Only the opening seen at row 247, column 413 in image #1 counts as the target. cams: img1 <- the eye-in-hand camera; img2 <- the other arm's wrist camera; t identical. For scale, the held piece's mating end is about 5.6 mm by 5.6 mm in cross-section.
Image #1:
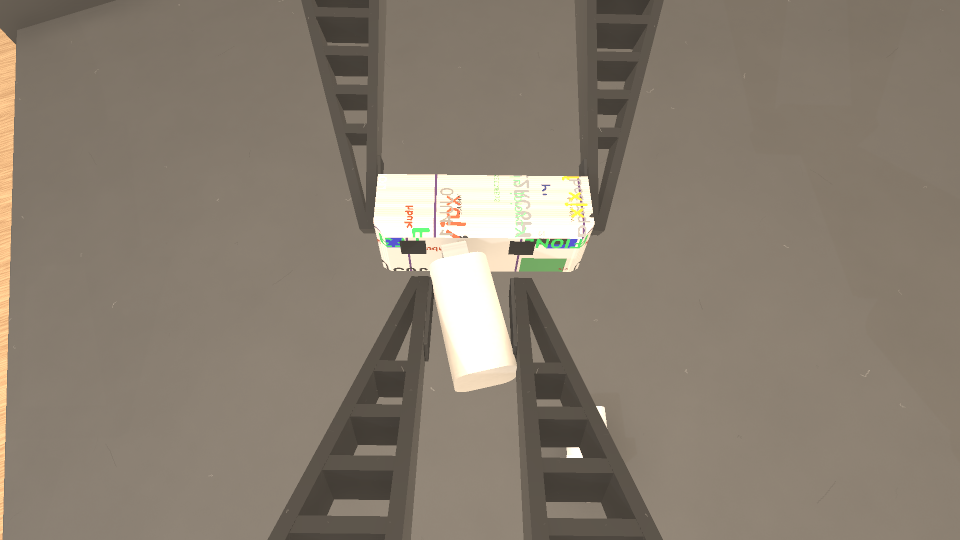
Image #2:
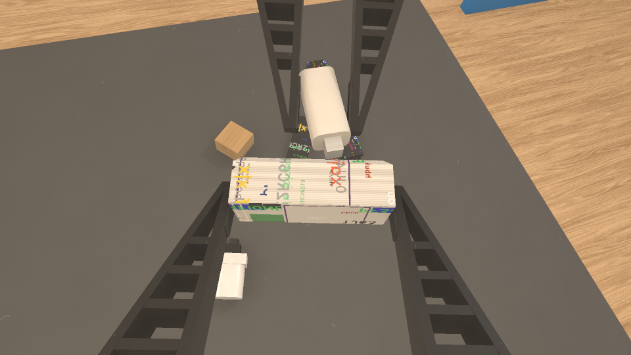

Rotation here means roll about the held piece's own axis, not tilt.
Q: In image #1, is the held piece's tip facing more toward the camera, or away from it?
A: away

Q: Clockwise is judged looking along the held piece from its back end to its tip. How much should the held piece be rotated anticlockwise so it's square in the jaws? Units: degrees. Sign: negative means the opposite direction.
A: 0

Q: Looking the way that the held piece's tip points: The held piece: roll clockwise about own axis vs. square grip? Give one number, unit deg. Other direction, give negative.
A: 0
